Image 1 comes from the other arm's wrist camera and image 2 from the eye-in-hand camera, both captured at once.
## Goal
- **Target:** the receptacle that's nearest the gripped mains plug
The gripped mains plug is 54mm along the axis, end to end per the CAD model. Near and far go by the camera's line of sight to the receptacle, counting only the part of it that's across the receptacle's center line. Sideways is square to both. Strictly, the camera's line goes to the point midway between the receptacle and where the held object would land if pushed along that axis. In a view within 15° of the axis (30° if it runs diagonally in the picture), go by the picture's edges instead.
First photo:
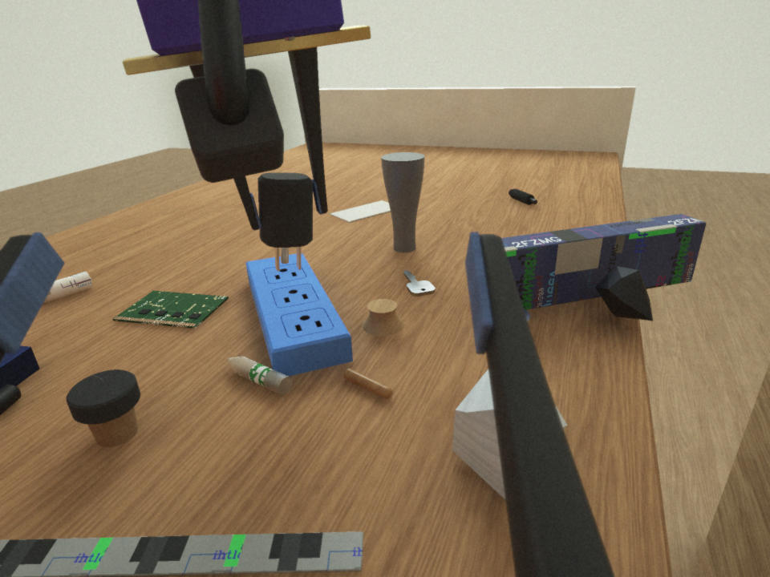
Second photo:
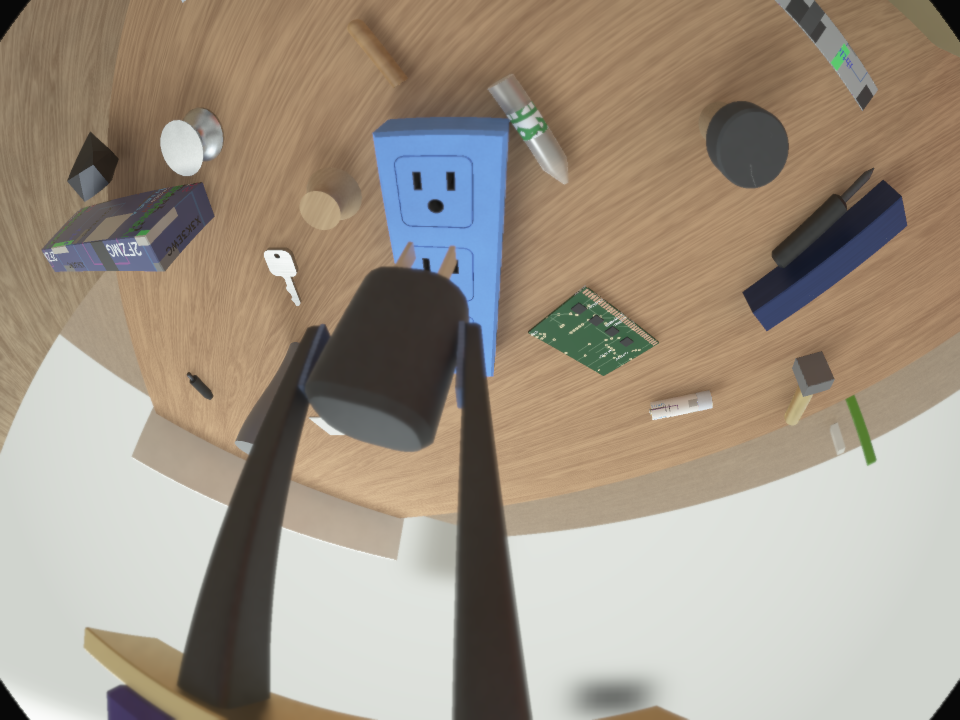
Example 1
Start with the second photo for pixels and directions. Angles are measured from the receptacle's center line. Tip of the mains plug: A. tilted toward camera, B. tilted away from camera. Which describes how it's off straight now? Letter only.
A
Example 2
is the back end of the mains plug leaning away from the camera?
yes
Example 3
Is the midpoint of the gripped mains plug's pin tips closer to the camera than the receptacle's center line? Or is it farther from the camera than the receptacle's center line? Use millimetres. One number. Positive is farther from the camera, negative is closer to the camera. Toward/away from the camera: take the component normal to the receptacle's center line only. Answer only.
2
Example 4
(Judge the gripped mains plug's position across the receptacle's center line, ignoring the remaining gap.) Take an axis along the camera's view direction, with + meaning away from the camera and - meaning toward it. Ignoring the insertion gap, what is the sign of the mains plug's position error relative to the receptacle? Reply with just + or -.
+
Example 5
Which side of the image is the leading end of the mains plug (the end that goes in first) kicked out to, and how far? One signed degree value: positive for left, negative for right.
-5°
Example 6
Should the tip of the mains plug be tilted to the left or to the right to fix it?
The tip should be tilted to the left.
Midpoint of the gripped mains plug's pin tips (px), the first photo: (286, 266)
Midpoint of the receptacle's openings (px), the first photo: (306, 322)
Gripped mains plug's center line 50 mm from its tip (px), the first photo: (285, 183)
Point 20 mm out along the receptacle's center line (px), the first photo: (303, 293)
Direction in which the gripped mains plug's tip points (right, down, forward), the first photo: [-0.06, 0.93, 0.37]
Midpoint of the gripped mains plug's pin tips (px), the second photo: (434, 264)
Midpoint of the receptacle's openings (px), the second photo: (434, 193)
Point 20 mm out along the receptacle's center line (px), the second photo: (422, 219)
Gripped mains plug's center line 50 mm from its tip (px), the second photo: (371, 411)
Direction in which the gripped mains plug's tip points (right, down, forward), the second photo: [0.22, -0.81, 0.55]
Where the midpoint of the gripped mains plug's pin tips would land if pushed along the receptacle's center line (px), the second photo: (454, 204)
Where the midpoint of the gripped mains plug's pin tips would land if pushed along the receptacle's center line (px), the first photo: (293, 320)
